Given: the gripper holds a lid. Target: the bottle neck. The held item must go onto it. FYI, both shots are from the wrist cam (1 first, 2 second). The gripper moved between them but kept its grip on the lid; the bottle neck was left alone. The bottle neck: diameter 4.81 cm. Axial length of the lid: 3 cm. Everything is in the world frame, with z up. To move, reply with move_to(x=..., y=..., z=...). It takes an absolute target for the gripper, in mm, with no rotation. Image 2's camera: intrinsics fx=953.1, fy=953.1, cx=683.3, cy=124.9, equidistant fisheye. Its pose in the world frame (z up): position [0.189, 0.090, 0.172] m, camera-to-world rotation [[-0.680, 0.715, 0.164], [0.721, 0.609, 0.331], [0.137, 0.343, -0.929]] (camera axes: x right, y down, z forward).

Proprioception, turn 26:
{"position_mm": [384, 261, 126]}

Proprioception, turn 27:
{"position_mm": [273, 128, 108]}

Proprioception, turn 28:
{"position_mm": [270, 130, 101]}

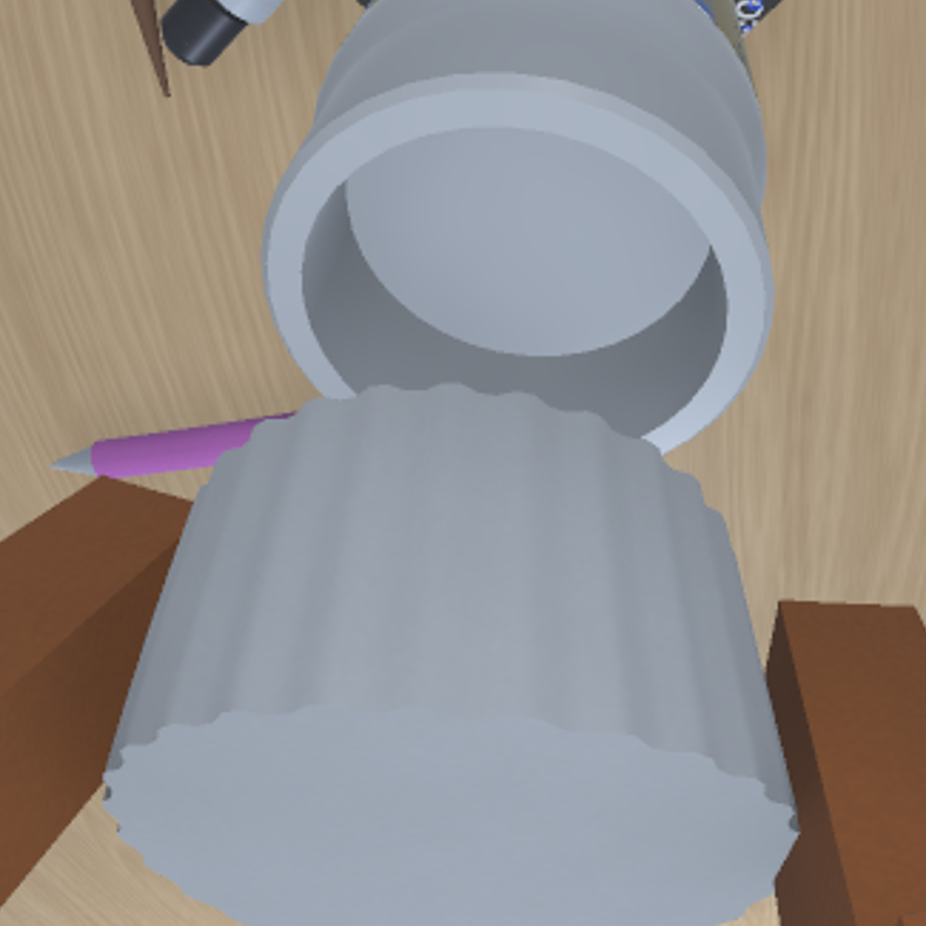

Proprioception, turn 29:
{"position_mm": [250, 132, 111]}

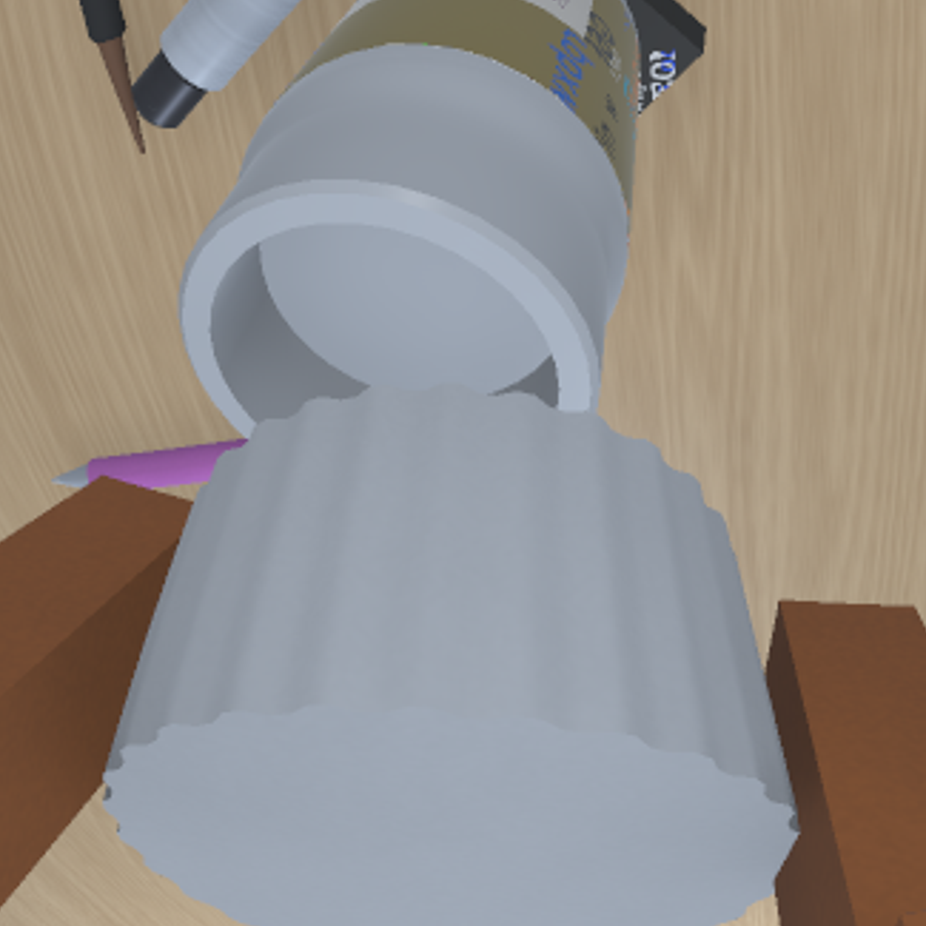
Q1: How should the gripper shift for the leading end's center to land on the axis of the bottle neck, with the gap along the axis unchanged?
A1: move_to(x=252, y=118, z=111)
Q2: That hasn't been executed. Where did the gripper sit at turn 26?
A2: [384, 261, 126]
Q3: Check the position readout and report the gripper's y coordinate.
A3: 132
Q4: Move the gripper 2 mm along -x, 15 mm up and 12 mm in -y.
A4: move_to(x=248, y=120, z=126)
